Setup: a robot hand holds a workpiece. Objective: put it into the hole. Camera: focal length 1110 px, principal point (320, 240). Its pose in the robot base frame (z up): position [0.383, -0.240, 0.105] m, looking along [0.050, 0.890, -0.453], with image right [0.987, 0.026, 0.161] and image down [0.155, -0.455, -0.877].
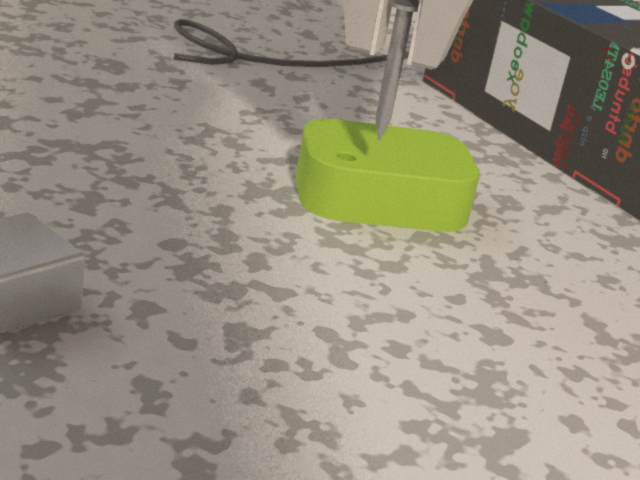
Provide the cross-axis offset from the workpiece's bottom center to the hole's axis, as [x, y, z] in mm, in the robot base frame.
[-6.9, 5.6, 0.0]

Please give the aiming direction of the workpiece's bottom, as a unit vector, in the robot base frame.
[0.00, 0.00, -1.00]

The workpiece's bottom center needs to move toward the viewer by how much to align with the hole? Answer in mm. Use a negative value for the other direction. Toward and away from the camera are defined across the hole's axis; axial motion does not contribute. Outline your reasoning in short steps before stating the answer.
Bottom at (378, 140), hole at (346, 156)
Gap along the axis ≈ 8.0 mm
Pushed straight in, it lands at (373, 168)
Its miss has a component of 7.5 px toward the viewer
Scale that way ≈ 1.5 px/mm
Offset = 7.5 / 1.5 = 5.0 mm
So: -5.0

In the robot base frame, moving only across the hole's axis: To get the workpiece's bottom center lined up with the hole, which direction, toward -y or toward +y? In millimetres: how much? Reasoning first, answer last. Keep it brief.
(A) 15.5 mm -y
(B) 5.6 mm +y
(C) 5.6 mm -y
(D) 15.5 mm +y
Move to the right ≈ -7.3 mm, along [1.00, -0.08, 0.00]
Move away from the viewer ≈ 5.0 mm, along [0.08, 1.00, 0.00]
y: -7.3 × -0.08 + 5.0 × 1.0 = 5.6 mm
So: B

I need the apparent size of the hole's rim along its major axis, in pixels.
19

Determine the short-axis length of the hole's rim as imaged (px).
7

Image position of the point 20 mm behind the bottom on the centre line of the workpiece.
(394, 65)

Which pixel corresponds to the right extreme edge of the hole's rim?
(356, 158)

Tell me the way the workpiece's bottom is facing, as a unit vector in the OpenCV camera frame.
[-0.16, 0.88, 0.45]

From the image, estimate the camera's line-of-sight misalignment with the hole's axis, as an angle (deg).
68

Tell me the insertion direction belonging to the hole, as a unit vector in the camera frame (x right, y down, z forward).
[-0.16, 0.88, 0.45]
